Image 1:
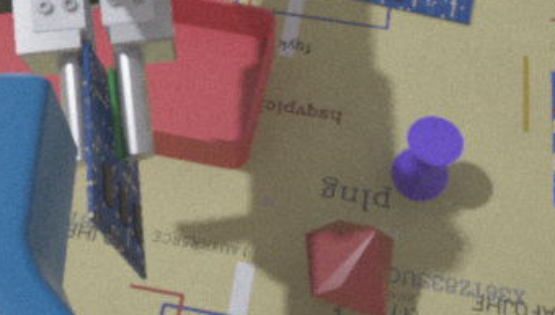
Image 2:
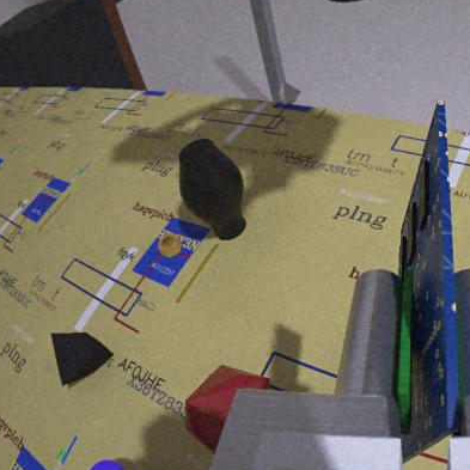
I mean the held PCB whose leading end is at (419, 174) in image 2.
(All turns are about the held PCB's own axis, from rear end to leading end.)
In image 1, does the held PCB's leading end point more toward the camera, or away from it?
Toward

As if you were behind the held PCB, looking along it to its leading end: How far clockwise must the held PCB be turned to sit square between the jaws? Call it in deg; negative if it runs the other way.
-12

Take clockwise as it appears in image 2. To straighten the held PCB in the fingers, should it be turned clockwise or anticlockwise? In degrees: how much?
Anticlockwise, 12°

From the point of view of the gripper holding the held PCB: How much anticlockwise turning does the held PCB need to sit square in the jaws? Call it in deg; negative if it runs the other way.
12
